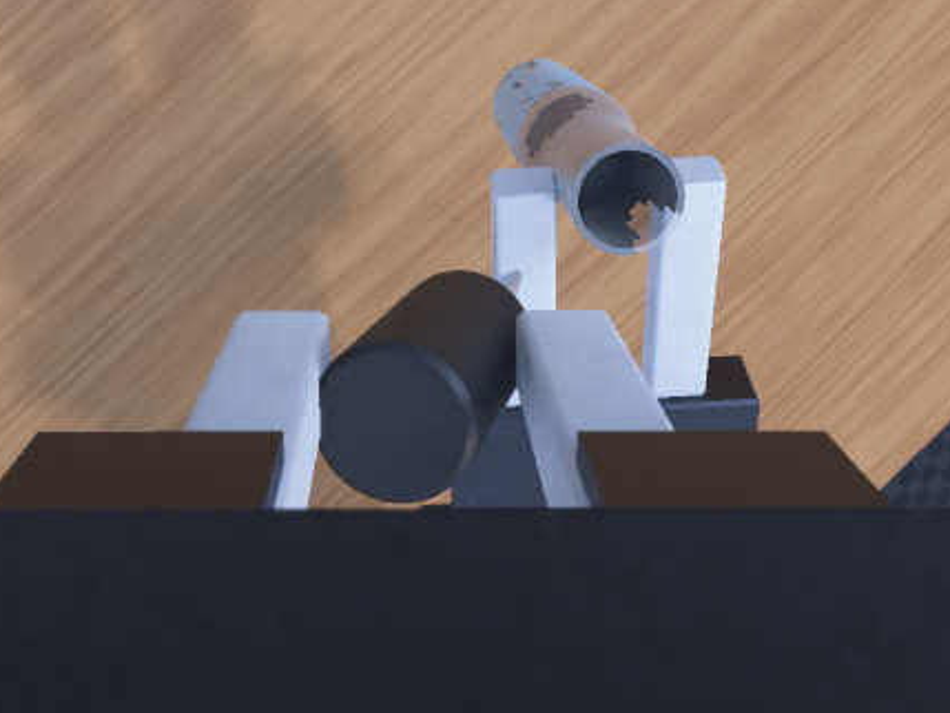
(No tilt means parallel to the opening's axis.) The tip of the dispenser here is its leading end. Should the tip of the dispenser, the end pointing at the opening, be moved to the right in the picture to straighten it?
No
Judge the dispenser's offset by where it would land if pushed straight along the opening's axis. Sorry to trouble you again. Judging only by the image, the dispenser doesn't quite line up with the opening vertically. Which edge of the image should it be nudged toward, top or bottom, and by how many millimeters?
Top, 11 mm
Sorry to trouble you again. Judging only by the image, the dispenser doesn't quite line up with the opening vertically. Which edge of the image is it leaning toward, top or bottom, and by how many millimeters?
Bottom, 11 mm
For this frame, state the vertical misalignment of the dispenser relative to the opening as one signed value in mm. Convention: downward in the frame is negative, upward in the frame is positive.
-11 mm
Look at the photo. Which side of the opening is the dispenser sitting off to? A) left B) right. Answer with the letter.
A
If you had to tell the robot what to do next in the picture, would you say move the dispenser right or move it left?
I'd say move it right.
